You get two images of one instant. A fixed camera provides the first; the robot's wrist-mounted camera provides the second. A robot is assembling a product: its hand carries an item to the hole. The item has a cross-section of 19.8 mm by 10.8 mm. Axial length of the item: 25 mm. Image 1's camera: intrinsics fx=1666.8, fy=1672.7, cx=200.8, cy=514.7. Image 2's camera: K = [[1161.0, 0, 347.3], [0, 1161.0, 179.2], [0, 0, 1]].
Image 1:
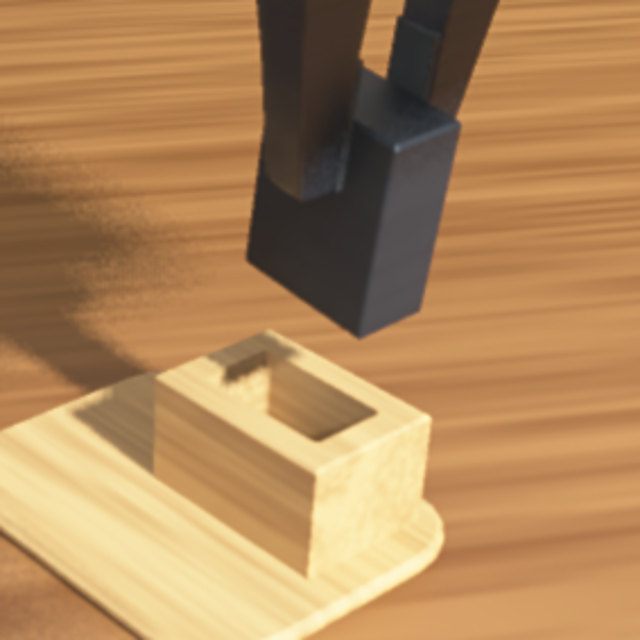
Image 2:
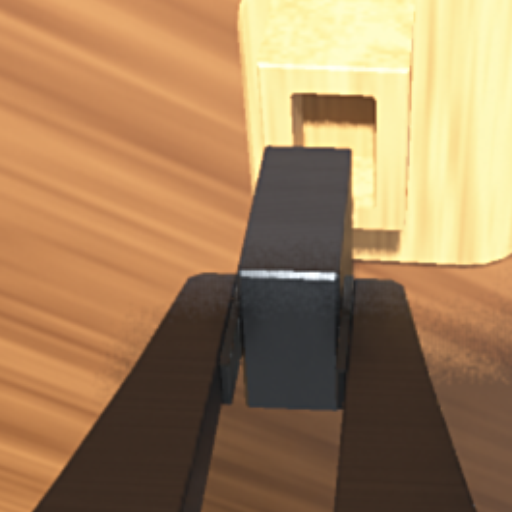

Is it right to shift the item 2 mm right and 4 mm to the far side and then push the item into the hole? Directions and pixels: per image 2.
Not yet. Swing the item's tail end 8° to the far side, pivoting on its leading end. Then make that move, and slide it straight in.
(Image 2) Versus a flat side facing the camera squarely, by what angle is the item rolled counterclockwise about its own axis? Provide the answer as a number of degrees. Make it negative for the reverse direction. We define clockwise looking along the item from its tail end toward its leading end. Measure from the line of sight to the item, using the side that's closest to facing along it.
8
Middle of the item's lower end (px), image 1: (331, 287)
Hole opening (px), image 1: (291, 394)
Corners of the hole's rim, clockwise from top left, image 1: (202, 377), (267, 348), (382, 412), (316, 444)
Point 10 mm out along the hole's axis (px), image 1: (296, 323)
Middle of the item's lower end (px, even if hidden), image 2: (310, 211)
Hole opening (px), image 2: (334, 153)
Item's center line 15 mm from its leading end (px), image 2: (298, 287)
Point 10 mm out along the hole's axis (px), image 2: (327, 202)
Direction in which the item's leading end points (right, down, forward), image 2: [0.06, -0.56, 0.83]
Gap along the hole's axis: 16 mm
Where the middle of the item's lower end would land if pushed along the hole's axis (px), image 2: (322, 131)
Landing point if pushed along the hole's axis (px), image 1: (321, 402)
